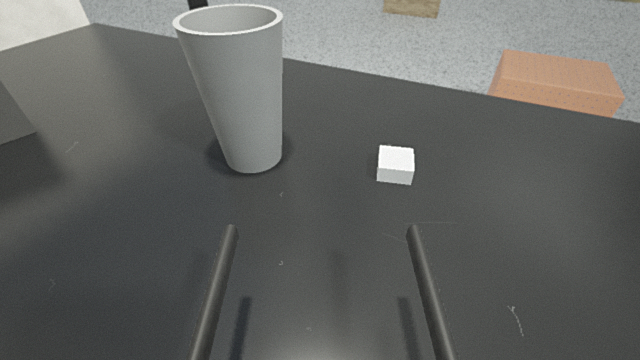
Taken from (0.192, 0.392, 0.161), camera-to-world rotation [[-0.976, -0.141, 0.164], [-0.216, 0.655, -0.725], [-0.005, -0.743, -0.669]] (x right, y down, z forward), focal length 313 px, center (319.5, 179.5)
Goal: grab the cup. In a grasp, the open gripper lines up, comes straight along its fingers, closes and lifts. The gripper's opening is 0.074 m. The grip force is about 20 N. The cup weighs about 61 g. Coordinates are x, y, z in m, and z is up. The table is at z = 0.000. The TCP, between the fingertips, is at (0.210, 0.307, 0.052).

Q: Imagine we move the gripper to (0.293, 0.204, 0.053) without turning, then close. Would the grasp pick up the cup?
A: Yes.

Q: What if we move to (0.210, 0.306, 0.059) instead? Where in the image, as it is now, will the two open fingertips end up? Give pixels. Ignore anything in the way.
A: (236, 219) and (409, 219)

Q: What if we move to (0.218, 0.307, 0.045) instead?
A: (225, 238) and (385, 238)

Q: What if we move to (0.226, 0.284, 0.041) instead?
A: (231, 206) and (372, 206)

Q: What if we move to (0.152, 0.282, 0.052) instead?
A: (375, 211) and (534, 211)

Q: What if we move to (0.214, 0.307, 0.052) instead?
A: (230, 229) and (398, 229)

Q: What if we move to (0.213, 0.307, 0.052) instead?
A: (231, 230) and (399, 230)

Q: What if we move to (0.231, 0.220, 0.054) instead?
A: (262, 120) and (376, 120)

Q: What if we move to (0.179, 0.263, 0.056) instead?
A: (328, 171) and (471, 170)
